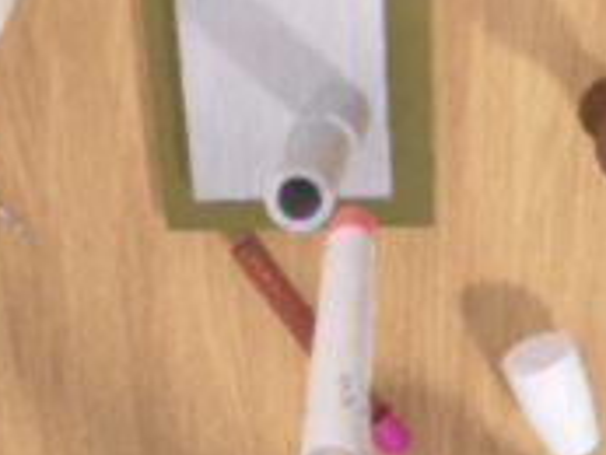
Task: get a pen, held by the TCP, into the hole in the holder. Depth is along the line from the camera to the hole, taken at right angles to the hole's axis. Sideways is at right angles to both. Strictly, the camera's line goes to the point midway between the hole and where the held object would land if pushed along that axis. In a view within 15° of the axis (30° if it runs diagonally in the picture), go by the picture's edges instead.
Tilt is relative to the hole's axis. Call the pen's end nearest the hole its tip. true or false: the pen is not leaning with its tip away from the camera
true
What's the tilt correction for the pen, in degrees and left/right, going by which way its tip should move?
5.0° right
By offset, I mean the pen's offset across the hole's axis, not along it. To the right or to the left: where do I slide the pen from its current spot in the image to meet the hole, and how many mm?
To the left, 13.2 mm
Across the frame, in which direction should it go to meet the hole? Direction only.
left
